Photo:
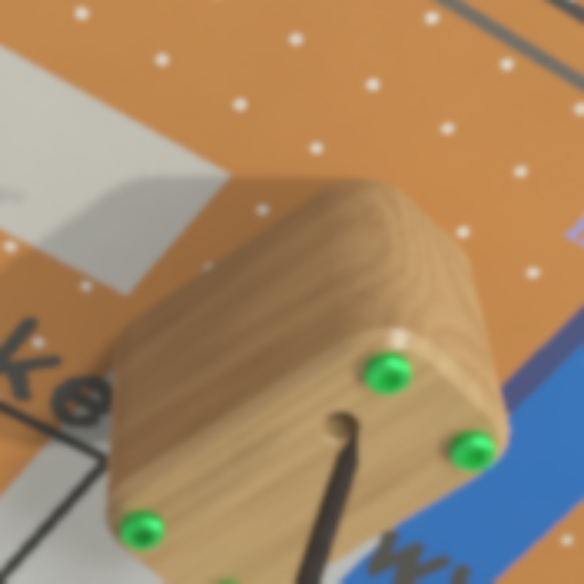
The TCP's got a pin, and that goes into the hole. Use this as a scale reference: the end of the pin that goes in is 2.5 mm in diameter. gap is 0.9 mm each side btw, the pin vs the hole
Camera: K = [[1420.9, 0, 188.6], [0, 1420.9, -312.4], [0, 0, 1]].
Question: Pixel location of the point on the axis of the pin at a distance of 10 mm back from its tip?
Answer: (330,511)
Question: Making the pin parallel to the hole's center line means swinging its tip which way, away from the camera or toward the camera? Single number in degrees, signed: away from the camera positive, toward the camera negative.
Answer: -3
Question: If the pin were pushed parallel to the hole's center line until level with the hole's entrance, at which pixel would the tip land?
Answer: (347,359)
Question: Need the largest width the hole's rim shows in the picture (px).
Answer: 38
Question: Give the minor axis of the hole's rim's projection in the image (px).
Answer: 28
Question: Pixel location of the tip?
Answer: (356,431)
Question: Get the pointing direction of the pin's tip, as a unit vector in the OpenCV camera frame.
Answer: [0.36, -0.34, 0.87]
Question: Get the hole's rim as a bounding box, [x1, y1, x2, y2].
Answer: [320, 412, 358, 441]
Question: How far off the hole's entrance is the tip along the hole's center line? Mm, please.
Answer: 9.4 mm
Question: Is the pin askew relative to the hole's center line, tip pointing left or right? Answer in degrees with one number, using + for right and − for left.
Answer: 21
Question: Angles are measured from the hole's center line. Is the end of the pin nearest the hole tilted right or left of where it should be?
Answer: right
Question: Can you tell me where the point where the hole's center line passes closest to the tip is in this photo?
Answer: (348,501)
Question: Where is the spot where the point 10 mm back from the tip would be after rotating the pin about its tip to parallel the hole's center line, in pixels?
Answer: (367,518)
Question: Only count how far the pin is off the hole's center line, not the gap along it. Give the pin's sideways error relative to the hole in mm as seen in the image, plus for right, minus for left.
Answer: +1.8 mm
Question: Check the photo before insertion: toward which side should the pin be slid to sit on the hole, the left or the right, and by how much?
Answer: The left, 1.8 mm
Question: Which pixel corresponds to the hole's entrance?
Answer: (339,427)
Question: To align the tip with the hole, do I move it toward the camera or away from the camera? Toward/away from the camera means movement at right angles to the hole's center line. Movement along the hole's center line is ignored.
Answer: Away
